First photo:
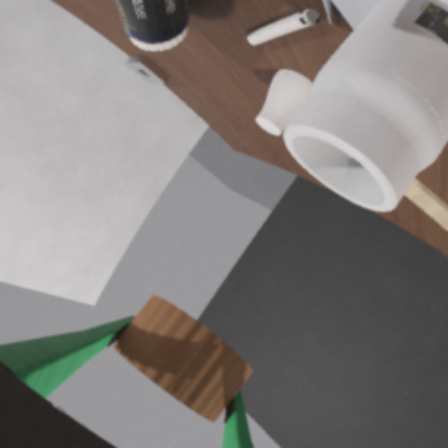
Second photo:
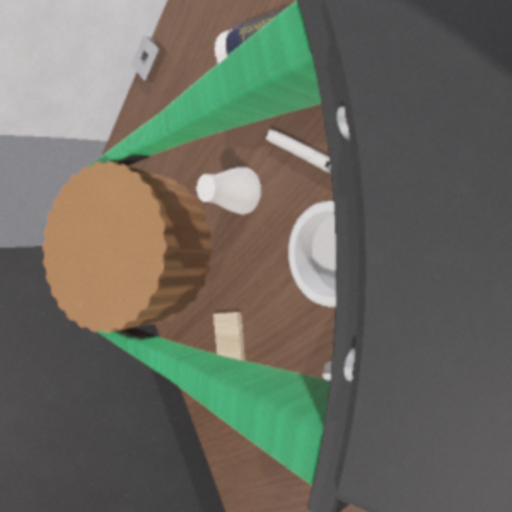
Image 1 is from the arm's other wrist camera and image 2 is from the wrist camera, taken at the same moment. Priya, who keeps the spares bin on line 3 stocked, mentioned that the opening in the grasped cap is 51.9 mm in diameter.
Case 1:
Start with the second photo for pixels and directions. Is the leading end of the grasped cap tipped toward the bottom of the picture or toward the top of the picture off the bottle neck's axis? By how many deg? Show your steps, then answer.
Leading end at (147, 249)
20 mm back along its center line: (112, 247)
If it were straight, that would be at (100, 251)
The difference has a component of 2.8 px toward the top of the picture
At about 2.78 px/mm, that's 2.8 / 2.78 = 1.0 mm
Its back end leans asin(1.0 / 20) = 3° that way, so its leading end points toward the bottom of the picture
Answer: 3 degrees down
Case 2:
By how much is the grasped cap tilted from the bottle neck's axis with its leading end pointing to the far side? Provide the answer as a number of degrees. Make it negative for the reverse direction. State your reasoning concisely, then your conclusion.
If it were straight, the grasped cap would be seen about 58° from end-on
It's seen about 37° from end-on
Its back end leans 58 - 37 = 21° to the near side, so its leading end points to the far side
Answer: 21
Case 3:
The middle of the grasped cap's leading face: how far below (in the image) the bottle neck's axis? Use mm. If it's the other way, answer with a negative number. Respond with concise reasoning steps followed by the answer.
Leading end at (147, 249), bottle neck at (327, 254)
Gap along the axis ≈ 88.0 mm
Pushed straight on, it lands at (286, 242)
Its miss has a component of 14.2 px toward the top of the picture
Scale that way ≈ 2.0 px/mm
Offset = 14.2 / 2.0 = 7.1 mm
Answer: -7.1
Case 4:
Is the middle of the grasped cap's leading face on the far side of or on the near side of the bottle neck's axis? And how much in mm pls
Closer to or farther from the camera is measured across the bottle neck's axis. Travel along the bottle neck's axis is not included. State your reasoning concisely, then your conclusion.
The second photo: leading end at (147, 249), bottle neck at (327, 254)
The first photo: leading end at (201, 334), bottle neck at (337, 171)
Let g be the gap along the axis, d the offset away from the second photo's camera, and s the offset downward in the second photo
s ≈ -7.1 mm
In the second photo it looks 67.5 mm out along the axis: 0.52 g + 0.85 d + 0.03 s = 67.5
In the first photo it looks 91.3 mm out along the axis: 0.94 g + 0.34 d + 0.01 s = 91.3
Solving: g = 87.8 mm, d = 25.9 mm
Answer: 25.9 mm to the far side
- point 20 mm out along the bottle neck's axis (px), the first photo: (309, 211)
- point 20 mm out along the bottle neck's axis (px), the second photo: (304, 256)
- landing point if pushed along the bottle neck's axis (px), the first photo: (311, 176)
